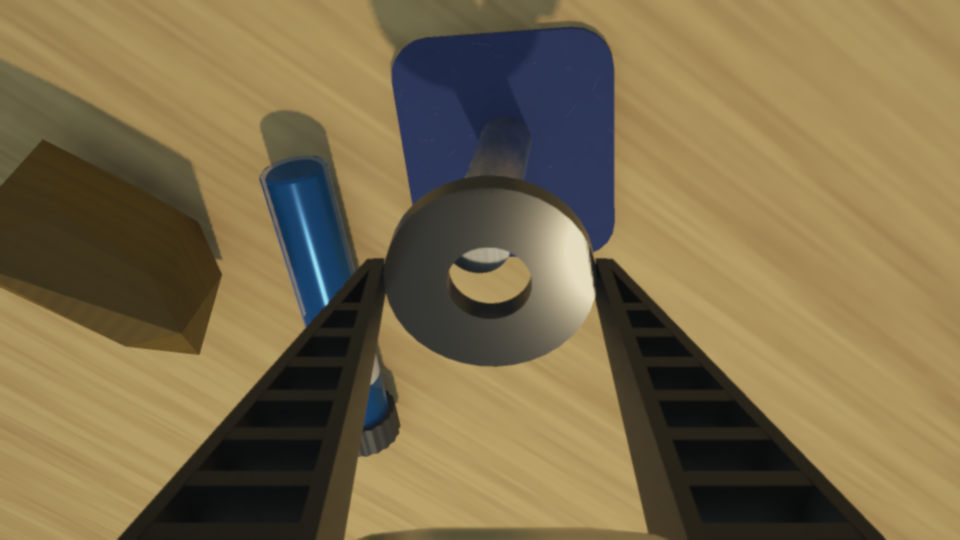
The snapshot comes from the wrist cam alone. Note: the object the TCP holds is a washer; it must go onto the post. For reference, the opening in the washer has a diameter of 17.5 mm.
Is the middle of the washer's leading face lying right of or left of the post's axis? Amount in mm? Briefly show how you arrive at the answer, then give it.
Leading end at (490,269), post at (476,244)
Gap along the axis ≈ 5.5 mm
Pushed straight on, it lands at (493,255)
Its miss has a component of 19.0 px right
Scale that way ≈ 4.59 px/mm
Offset = 19.0 / 4.59 = 4.1 mm
Answer: Right, 4.1 mm
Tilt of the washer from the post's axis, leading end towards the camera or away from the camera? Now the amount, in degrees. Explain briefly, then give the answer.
Leading end at (490,269)
10 mm back along its center line: (488,295)
If it were straight, that would be at (484,295)
The difference has a component of 0.8 px towards the camera
At about 4.1 px/mm, that's 0.8 / 4.1 = 0.2 mm
Its tail end leans asin(0.2 / 10) = 1° that way, so its leading end points away from the camera
Answer: Away, 1°
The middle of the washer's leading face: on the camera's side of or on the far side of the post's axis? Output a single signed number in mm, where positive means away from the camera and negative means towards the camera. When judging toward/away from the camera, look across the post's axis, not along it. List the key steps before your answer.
Leading end at (490,269), post at (476,244)
Gap along the axis ≈ 5.5 mm
Pushed straight on, it lands at (493,255)
Its miss has a component of 6.3 px away from the camera
Scale that way ≈ 3.92 px/mm
Offset = 6.3 / 3.92 = 1.6 mm
Answer: 1.6
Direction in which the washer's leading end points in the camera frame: [0.05, -0.53, 0.84]
